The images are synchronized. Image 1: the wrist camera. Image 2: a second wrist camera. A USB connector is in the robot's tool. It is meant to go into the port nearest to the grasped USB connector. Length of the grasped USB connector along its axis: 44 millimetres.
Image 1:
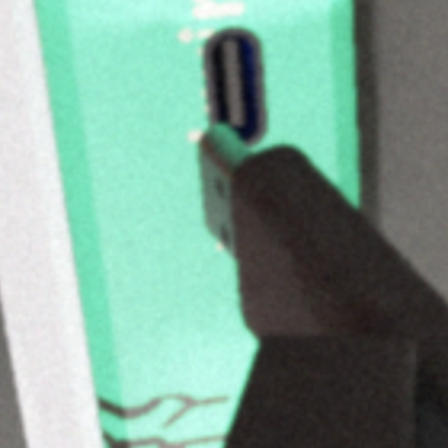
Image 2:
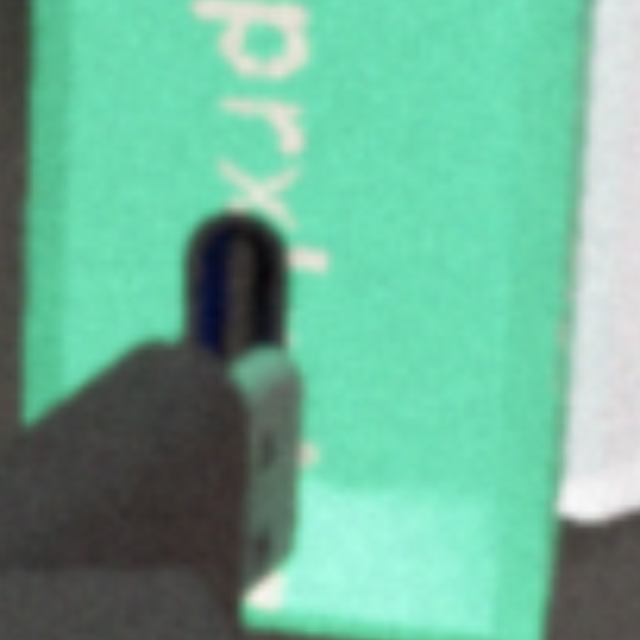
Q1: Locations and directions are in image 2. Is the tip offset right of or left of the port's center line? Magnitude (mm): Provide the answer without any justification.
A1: 2.7 mm right
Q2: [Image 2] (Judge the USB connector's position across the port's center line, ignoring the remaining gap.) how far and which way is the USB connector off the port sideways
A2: 2.7 mm right
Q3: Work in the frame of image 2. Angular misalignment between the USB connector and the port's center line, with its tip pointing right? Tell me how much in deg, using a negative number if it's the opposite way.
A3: 18
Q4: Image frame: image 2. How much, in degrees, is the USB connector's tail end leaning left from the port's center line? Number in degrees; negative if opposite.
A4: 18
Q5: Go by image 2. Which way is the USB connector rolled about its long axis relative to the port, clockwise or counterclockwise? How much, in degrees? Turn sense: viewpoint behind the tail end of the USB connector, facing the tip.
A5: 0°
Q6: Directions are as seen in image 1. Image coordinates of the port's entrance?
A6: (235, 90)
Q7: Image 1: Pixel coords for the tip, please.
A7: (216, 178)
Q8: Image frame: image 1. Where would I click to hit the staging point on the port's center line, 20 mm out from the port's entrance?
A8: (290, 275)
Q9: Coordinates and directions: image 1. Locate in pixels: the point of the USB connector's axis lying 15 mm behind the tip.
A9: (334, 310)
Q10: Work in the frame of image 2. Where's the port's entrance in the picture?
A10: (234, 333)
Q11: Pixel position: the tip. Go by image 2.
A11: (273, 455)
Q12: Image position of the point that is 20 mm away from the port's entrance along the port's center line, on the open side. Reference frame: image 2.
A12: (147, 575)
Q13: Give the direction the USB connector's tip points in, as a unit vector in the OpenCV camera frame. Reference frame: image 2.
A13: [0.56, -0.22, 0.80]
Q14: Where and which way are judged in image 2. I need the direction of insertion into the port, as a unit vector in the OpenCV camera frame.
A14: [0.28, -0.26, 0.92]
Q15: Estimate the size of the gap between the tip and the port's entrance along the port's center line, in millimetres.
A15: 9.6
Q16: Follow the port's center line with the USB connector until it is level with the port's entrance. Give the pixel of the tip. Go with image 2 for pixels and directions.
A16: (308, 345)
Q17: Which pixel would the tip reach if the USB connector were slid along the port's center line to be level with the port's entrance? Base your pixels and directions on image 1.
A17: (193, 93)
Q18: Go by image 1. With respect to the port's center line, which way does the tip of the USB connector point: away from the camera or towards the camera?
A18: towards
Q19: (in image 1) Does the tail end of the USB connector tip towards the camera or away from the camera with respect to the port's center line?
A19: away
